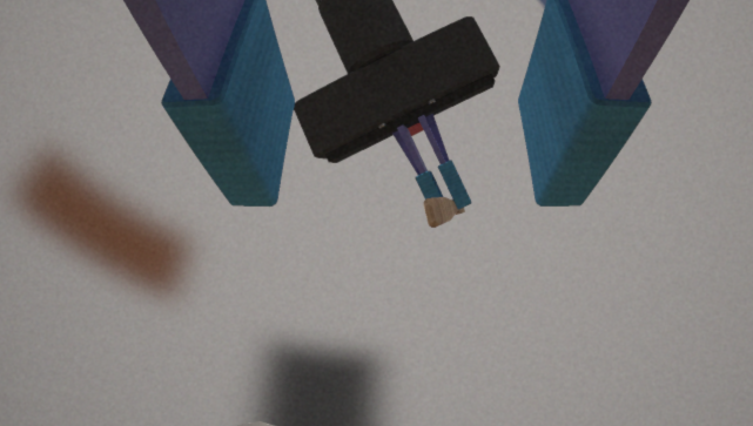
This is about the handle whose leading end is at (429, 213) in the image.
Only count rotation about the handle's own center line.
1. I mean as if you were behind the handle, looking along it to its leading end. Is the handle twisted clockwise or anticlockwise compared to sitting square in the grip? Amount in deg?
11° anticlockwise
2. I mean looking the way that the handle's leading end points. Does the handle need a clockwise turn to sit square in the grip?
Yes
